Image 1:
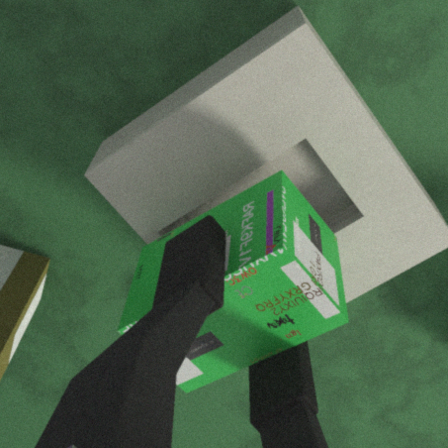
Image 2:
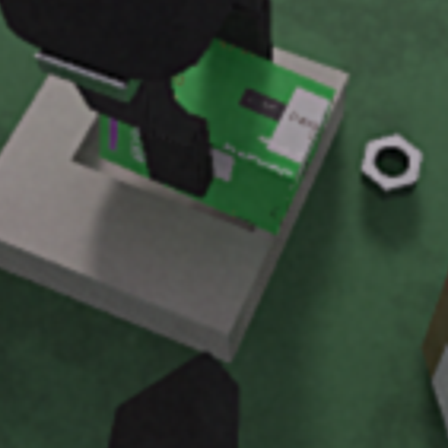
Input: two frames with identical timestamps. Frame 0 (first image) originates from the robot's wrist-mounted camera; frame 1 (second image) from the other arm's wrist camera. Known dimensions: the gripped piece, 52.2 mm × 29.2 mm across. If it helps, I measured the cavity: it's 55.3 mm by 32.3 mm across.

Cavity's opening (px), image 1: [259, 224]
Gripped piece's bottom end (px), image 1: [237, 242]
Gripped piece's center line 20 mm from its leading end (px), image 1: [233, 292]
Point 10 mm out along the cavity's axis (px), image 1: [260, 243]
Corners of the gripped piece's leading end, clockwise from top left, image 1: [142, 247], [281, 169], [336, 237], [199, 304]
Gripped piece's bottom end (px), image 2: [209, 153]
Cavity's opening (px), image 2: [185, 148]
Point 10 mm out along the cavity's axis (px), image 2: [183, 130]
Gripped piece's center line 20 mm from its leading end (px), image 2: [216, 115]
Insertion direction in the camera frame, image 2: [-0.01, 0.51, 0.86]
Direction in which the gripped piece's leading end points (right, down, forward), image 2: [-0.13, 0.53, 0.84]
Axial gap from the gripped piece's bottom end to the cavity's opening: 3.8 mm
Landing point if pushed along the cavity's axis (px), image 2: [209, 160]
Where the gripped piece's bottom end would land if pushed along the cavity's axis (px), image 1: [237, 235]
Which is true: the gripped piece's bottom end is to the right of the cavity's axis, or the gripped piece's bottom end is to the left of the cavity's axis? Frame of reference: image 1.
Left
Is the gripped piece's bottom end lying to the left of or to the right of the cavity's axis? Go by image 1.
Left
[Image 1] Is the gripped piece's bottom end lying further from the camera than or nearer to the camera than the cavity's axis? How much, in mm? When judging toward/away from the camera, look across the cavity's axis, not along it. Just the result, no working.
Further, 3.8 mm
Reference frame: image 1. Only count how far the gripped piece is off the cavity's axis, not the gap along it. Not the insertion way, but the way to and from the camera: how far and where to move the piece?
3.8 mm closer to the camera
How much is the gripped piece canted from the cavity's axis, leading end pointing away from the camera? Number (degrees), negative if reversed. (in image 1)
-6
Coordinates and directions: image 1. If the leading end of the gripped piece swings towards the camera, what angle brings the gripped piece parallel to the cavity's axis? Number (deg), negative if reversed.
-6
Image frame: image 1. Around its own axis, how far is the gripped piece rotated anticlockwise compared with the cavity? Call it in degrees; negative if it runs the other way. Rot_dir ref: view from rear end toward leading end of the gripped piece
0
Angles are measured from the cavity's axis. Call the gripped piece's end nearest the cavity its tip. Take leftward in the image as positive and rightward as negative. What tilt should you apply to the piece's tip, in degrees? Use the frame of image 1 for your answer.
3°
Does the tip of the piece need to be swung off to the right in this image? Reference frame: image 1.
No.
